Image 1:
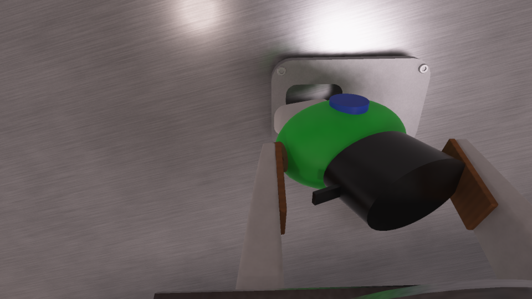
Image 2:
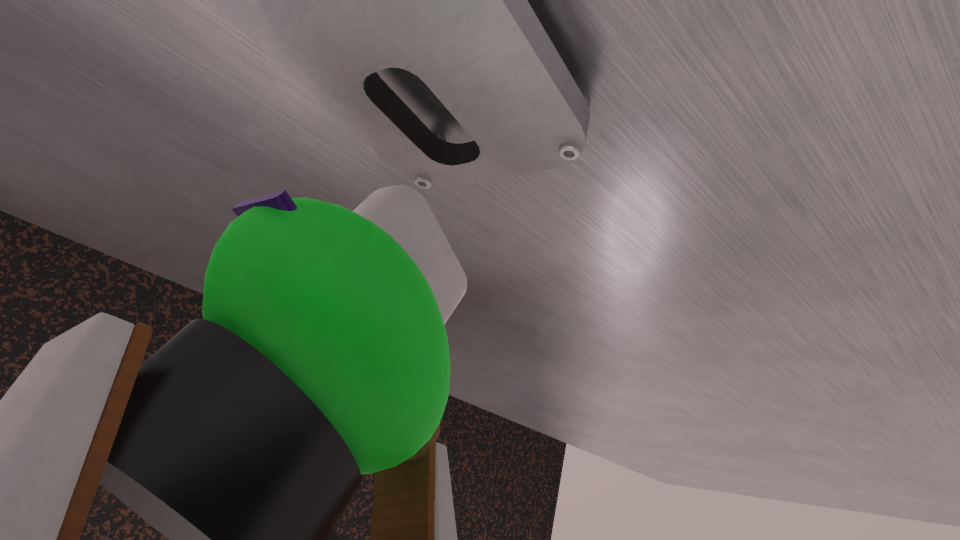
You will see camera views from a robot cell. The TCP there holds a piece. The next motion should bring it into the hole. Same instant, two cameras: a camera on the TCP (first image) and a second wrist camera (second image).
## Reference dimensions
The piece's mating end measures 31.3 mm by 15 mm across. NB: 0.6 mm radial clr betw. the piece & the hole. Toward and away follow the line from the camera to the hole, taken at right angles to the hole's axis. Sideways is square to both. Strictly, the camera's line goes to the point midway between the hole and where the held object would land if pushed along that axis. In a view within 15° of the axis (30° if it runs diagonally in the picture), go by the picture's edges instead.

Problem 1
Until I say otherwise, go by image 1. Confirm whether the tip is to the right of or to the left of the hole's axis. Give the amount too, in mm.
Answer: 10 mm left
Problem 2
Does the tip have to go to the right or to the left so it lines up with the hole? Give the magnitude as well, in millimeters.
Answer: 10 mm right
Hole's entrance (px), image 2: x=424, y=121
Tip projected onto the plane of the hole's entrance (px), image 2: x=451, y=150
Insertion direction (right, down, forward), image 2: [0.23, -0.89, 0.40]
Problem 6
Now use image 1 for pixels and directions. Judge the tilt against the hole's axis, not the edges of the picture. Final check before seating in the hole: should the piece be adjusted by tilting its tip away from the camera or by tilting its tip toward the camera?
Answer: It should be adjusted by tilting its tip 12° away from the camera.
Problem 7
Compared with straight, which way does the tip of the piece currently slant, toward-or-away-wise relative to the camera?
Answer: Toward the camera
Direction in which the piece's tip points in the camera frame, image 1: [-0.43, -0.44, 0.79]
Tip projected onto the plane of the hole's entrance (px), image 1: x=295, y=98
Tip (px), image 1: x=300, y=115
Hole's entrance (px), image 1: x=314, y=98
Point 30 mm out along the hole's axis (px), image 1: x=324, y=117
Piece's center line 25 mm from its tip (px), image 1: x=331, y=135
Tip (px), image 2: x=422, y=242
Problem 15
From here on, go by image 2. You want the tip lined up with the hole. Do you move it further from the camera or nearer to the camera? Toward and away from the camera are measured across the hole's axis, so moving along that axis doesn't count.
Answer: Nearer
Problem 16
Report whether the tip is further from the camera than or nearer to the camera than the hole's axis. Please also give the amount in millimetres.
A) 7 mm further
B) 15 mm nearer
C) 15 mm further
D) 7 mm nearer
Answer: A
